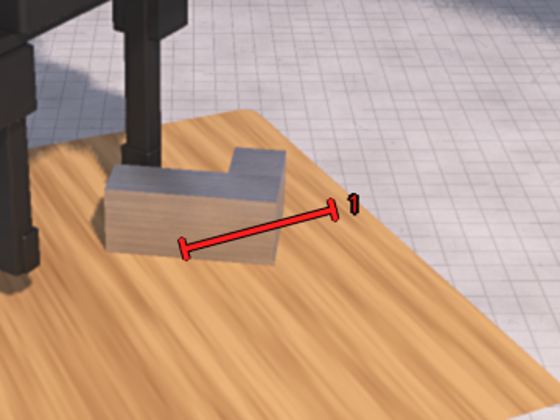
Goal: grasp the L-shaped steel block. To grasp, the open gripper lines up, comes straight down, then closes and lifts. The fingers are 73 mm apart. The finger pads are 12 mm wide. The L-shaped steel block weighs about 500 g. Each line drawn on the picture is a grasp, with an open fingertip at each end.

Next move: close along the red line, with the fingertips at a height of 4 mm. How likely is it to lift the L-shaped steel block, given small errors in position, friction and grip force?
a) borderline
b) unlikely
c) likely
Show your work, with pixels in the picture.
Open fingertips: (184, 249) and (333, 209)
Way in: a finger hits the L-shaped steel block at (176, 188).
Answer: b
